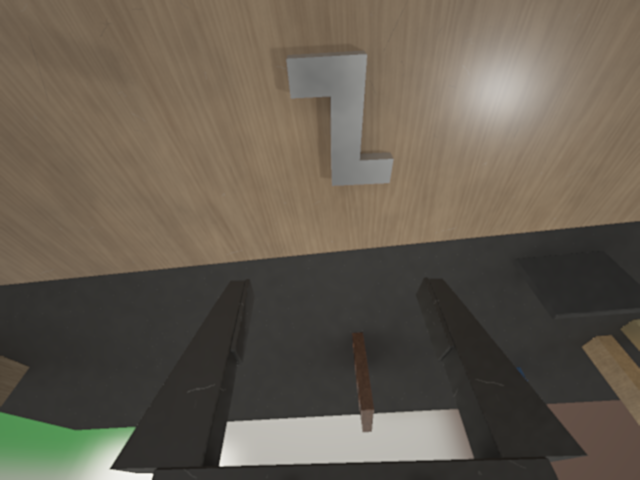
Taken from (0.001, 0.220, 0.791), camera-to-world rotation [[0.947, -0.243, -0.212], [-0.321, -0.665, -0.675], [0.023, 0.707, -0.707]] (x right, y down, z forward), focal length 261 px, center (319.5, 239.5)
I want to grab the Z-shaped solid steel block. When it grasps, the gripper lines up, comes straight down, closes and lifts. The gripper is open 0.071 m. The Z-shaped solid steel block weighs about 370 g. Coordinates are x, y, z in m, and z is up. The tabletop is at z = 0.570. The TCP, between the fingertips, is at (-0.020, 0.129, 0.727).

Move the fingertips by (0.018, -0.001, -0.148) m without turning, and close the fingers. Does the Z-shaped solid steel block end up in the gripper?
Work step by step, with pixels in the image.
Open fingertips: (302, 131) and (389, 131)
Their height above the table: 0.008 m
Way in: clear.
The fingers overlap it by 0.004 m from their tips.
Width at the pads: 0.024 m
Once gripped, the pads press on it head-on.
Weight: about 370 g
Center of mass: (345, 128), 0.002 m horizontally from the middle of where it's gripped
The pads can hold that.
Answer: Yes.

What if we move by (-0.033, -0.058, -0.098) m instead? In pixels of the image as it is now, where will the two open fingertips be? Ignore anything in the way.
(269, 237) and (351, 237)

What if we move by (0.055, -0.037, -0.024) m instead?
(385, 266) and (514, 265)
